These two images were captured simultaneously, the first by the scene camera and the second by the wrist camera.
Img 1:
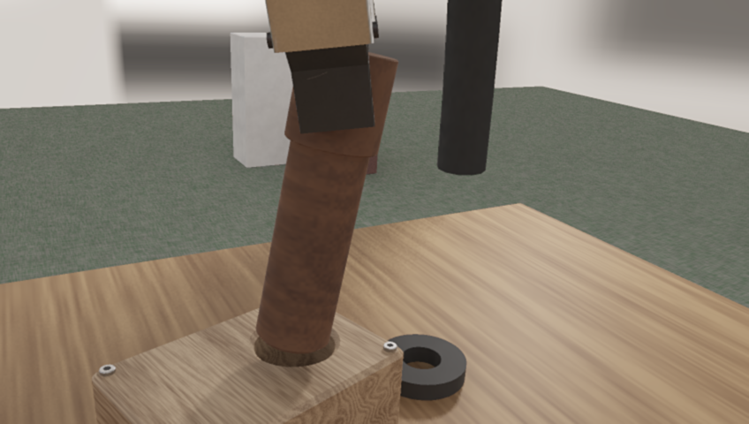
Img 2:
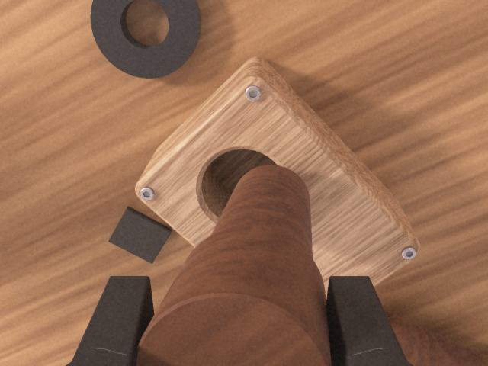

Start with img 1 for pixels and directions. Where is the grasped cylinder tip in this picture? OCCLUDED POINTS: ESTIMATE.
[292, 336]
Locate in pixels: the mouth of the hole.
[294, 340]
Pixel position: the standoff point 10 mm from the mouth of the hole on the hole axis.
[295, 319]
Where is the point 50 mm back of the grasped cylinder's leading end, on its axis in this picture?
[316, 214]
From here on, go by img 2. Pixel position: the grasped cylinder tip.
[271, 201]
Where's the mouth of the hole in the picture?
[243, 190]
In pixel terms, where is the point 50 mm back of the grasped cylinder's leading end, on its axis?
[260, 251]
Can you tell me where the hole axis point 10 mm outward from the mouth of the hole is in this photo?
[241, 202]
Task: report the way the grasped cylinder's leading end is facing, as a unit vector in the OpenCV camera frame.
[0.12, -0.24, 0.96]
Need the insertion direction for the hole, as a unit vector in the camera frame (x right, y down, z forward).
[0.06, -0.41, 0.91]
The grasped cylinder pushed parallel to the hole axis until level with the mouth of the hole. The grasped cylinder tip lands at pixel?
[271, 191]
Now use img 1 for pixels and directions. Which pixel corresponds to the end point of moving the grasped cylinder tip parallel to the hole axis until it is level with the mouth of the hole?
[292, 355]
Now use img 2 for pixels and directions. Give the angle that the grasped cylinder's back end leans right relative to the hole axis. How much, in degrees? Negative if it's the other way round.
-4.2
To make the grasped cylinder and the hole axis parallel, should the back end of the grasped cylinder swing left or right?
Right
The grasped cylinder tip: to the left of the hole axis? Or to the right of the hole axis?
Right
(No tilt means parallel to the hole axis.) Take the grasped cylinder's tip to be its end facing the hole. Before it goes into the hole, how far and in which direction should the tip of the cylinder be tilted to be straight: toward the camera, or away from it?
9.5° toward the camera
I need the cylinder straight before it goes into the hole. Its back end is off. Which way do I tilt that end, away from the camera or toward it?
Away from the camera.
